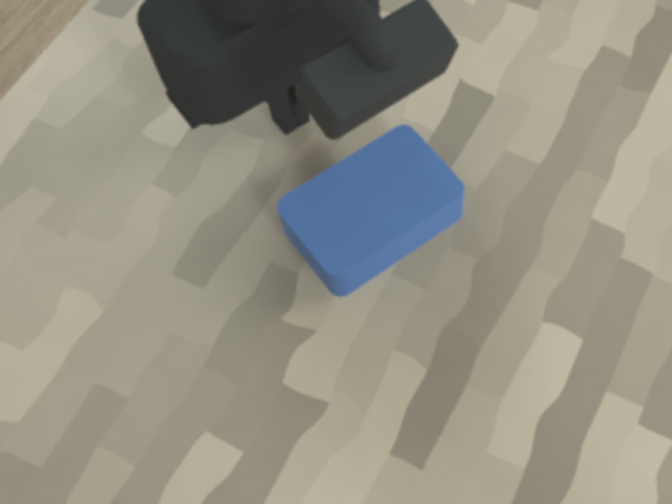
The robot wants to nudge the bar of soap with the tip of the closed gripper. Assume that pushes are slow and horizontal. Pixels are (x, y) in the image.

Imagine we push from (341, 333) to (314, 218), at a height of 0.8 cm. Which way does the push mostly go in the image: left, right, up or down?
up

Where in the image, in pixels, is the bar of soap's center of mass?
(372, 208)

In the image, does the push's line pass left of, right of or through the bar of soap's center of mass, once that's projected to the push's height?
Left of it

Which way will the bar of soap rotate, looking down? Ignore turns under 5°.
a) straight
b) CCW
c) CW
c
